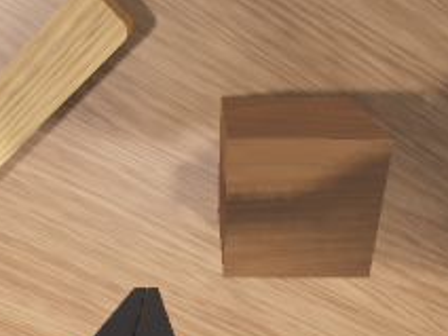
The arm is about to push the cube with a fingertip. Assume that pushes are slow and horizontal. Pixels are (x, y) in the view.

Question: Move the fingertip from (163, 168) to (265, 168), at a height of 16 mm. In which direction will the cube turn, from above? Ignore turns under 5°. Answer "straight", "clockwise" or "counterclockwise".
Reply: straight
